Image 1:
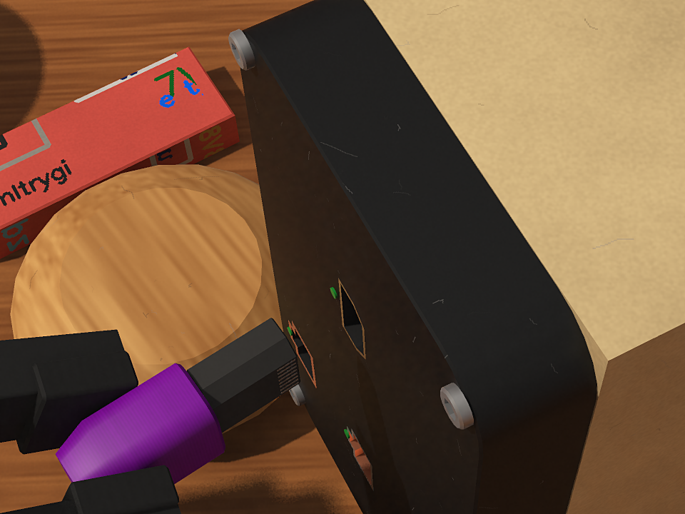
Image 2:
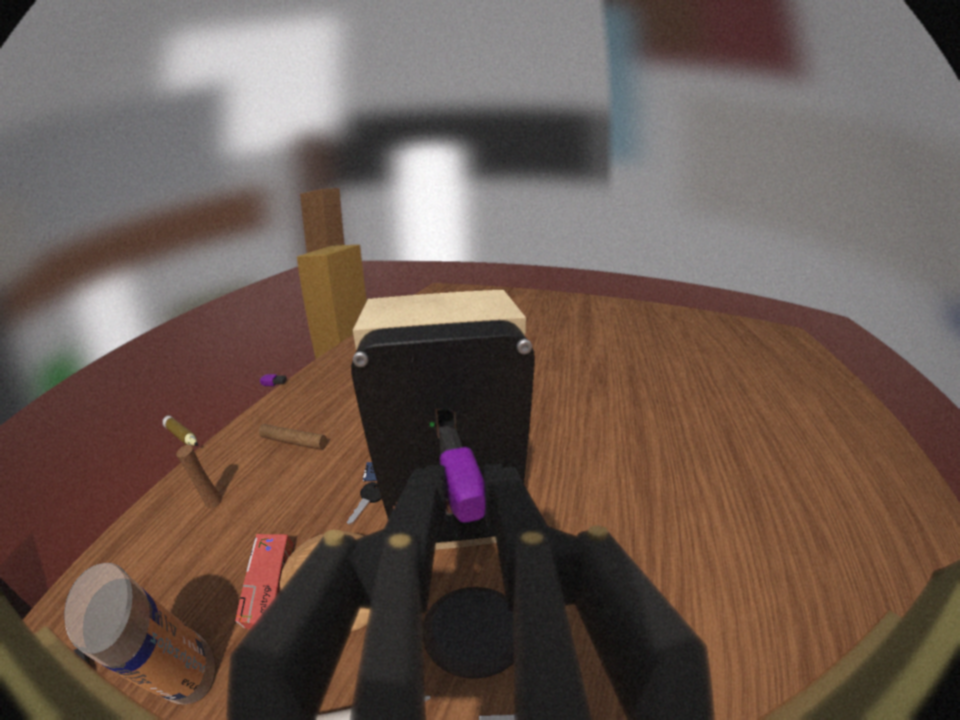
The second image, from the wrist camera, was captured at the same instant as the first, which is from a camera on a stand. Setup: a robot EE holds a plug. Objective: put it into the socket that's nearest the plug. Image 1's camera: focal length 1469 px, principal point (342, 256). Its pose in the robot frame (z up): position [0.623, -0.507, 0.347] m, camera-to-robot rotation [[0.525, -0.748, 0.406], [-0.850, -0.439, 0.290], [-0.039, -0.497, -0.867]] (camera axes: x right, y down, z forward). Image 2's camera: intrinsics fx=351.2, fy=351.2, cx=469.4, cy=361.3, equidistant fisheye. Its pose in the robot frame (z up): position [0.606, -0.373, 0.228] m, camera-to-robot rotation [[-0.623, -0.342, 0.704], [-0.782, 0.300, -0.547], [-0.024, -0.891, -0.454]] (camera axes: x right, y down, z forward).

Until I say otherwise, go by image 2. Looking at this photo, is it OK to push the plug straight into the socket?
No. Swing the plug's tail end 7° left, pivoting on its tip. Then push it straight in.
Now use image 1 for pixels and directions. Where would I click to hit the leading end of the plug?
(287, 353)
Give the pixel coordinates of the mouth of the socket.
(352, 323)
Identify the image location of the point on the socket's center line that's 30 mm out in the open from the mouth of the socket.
(186, 401)
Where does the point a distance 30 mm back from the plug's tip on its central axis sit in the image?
(129, 452)
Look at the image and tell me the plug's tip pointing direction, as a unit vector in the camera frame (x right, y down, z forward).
[0.82, -0.51, 0.25]
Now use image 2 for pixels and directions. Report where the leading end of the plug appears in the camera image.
(447, 439)
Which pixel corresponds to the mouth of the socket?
(446, 422)
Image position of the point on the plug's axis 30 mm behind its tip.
(464, 489)
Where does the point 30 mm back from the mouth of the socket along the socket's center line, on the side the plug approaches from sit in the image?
(451, 468)
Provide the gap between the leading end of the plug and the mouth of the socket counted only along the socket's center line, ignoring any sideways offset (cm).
1.19 cm
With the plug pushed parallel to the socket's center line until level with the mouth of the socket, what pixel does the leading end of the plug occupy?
(445, 423)
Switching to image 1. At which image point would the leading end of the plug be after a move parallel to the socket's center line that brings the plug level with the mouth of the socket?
(352, 322)
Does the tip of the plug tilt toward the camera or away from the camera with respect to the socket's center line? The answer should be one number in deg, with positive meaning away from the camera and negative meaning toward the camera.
3
